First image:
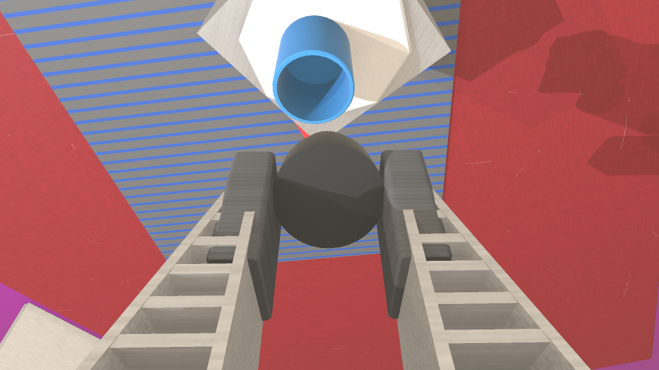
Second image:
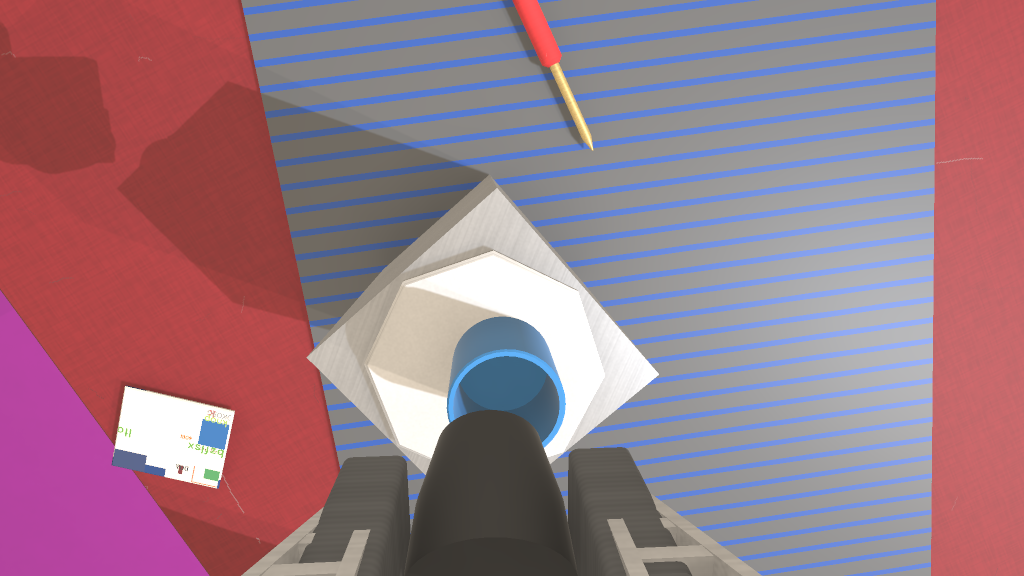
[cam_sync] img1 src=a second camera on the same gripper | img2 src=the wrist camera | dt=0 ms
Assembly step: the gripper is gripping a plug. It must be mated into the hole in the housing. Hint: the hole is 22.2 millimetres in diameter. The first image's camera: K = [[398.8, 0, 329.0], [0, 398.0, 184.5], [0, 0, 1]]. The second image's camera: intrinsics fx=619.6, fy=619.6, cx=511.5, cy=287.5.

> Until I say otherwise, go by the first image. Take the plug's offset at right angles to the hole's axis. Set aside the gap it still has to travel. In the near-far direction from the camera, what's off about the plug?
It's too far from the camera.

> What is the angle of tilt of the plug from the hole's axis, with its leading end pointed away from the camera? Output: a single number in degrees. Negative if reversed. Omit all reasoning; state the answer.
+22

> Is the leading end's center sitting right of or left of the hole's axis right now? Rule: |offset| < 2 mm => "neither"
right

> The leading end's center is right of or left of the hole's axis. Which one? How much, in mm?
4 mm right
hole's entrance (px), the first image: (313, 90)
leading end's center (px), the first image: (327, 162)
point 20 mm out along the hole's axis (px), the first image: (312, 128)
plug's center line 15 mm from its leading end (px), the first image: (328, 182)
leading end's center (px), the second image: (489, 447)
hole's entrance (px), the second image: (506, 407)
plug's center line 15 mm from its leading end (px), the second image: (490, 528)
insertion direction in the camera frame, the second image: [-0.05, -0.20, 0.98]
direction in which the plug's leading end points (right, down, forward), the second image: [-0.04, -0.56, 0.83]
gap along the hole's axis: 28 mm
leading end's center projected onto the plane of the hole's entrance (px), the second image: (487, 384)
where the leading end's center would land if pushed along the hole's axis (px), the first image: (326, 104)
